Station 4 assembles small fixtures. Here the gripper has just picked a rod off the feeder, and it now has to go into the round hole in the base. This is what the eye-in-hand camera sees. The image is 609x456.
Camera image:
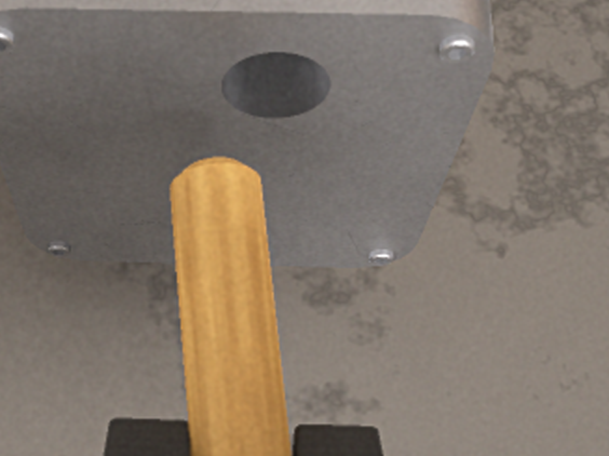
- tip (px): (214, 172)
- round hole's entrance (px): (275, 86)
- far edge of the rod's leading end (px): (214, 187)
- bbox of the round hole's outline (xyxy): [221, 52, 330, 118]
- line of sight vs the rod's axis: 61°
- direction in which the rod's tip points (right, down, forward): [-0.07, -0.95, 0.32]
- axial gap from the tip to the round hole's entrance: 14.4 mm

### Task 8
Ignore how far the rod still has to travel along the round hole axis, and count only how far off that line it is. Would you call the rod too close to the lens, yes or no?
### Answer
Yes

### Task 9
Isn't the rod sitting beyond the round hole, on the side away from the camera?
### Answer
No

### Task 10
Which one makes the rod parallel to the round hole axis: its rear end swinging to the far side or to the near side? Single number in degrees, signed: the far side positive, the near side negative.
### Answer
-3

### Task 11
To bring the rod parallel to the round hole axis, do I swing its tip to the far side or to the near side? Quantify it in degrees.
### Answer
far side, 3°

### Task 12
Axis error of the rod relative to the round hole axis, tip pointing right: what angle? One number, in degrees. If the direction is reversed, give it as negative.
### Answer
-6

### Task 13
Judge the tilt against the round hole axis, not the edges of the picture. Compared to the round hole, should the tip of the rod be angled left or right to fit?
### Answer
Right.
